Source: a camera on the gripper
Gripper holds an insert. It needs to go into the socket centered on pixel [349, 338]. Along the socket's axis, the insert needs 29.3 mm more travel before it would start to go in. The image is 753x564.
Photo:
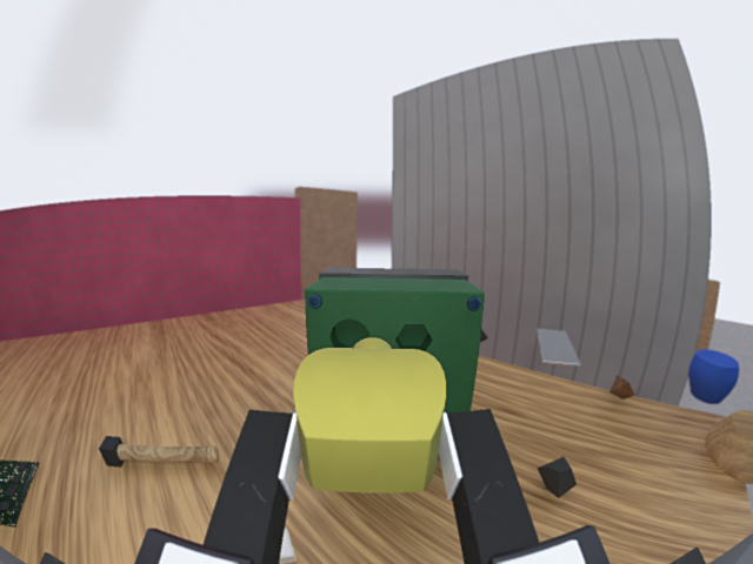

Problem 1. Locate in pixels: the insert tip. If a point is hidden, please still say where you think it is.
(372, 355)
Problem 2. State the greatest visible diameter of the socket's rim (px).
39 px
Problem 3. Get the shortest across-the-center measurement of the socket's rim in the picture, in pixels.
36 px
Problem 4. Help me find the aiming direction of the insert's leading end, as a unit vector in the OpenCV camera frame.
[0.00, -0.15, 0.99]
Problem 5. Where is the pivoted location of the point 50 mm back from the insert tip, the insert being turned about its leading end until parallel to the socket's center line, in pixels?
(360, 435)
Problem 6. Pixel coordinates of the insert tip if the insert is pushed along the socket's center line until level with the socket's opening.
(375, 331)
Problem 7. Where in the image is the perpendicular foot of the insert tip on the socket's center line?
(340, 363)
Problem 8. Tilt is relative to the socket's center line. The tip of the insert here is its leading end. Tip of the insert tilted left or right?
Left
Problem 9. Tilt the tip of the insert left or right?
Right
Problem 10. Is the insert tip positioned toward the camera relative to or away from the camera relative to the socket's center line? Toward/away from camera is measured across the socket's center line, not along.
Toward
